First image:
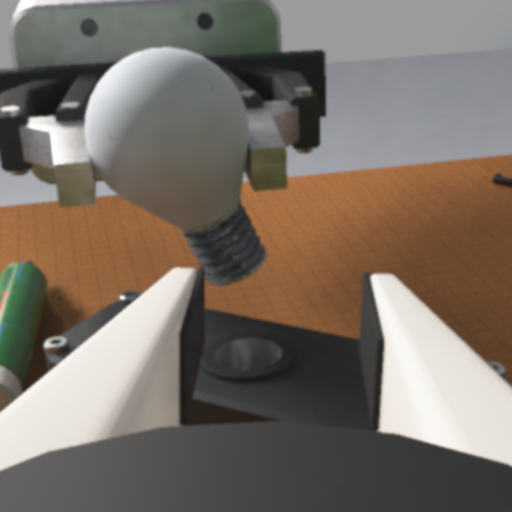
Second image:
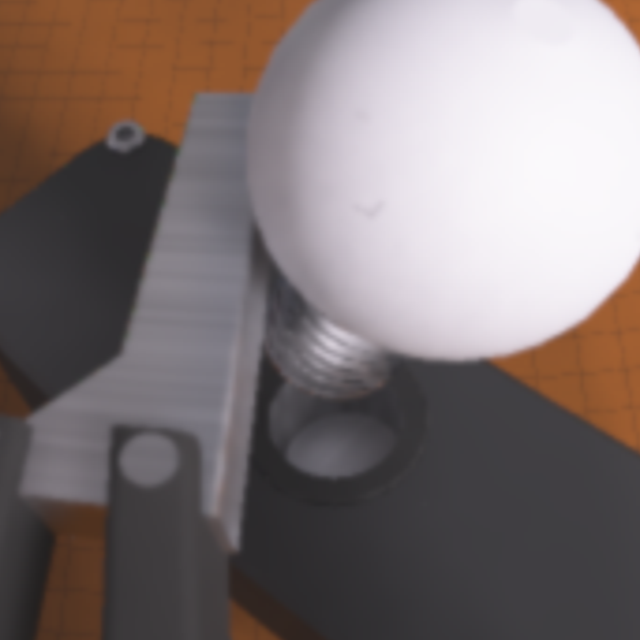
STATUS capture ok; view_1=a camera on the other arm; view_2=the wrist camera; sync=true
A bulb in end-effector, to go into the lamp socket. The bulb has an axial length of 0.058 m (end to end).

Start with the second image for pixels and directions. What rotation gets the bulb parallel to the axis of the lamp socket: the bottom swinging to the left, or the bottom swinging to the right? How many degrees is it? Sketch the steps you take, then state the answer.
Bottom at (329, 338)
50 mm back along its center line: (505, 79)
If it were straight, that would be at (279, 49)
The difference has a component of 217.7 px to the right
At about 12.0 px/mm, that's 217.7 / 12.0 = 18.1 mm
Its upper end leans asin(18.1 / 50) = 21° that way, so its bottom points to the left
Final answer: Right, 21°
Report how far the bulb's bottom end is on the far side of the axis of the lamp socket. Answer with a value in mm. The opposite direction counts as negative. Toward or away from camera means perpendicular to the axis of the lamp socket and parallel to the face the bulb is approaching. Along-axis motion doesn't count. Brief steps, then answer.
The second image: bottom at (329, 338), lamp socket at (335, 418)
The first image: bottom at (238, 268), lamp socket at (248, 353)
Let g be the gap along the axis, d the offset away from the second image's camera, and s the offset to the right in the second image
s ≈ 1.2 mm
In the second image it looks 9.5 mm out along the axis: 0.42 g + 0.91 d - 0.01 s = 9.5
In the first image it looks 21.4 mm out along the axis: 0.89 g - 0.44 d - 0.16 s = 21.4
Solving: g = 24.0 mm, d = -0.6 mm
Final answer: -0.6
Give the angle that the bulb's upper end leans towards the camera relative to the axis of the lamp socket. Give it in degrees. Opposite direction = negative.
6
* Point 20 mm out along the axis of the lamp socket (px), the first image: (244, 283)
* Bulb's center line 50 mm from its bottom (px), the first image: (146, 88)
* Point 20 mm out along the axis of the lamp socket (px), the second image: (321, 351)
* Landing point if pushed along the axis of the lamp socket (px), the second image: (345, 421)
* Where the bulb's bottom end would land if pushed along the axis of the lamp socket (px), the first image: (242, 353)
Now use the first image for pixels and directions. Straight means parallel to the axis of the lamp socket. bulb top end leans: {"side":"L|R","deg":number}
{"side":"L","deg":22}
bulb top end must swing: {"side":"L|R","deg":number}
{"side":"R","deg":22}
